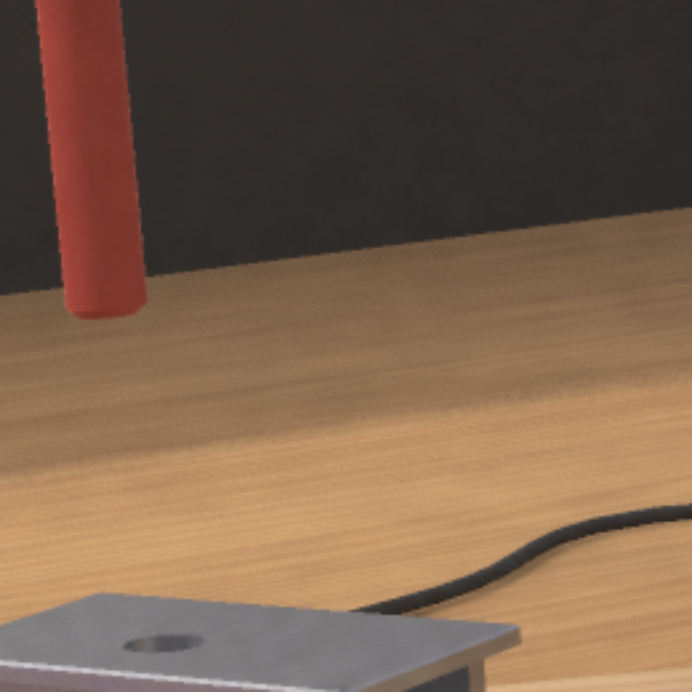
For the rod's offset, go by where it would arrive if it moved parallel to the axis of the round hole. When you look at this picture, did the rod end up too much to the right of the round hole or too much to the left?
left
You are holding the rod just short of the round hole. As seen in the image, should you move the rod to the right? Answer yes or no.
Yes
